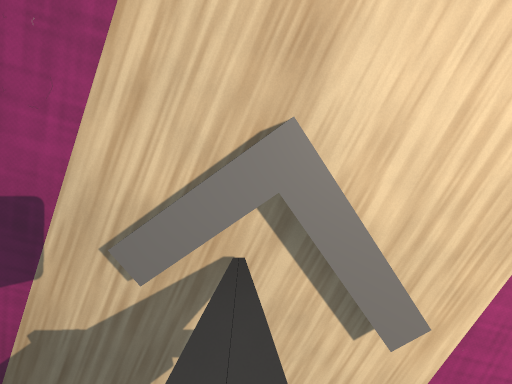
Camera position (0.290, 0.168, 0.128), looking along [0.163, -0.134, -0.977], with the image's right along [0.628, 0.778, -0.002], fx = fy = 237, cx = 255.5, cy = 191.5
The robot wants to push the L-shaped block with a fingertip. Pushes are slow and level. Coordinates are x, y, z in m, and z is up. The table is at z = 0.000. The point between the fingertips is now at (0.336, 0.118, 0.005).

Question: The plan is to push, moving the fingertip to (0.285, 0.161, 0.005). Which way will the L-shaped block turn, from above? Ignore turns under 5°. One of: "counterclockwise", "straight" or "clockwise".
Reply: clockwise
